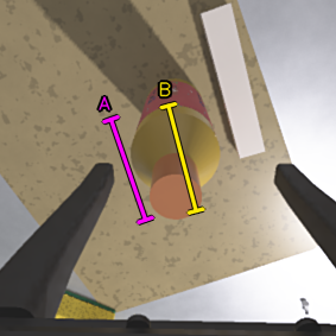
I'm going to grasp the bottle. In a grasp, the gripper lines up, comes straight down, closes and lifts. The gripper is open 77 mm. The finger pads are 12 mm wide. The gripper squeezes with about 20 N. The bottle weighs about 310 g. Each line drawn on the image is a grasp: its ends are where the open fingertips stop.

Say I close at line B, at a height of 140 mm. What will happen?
It's held firmly, and lifts cleanly.
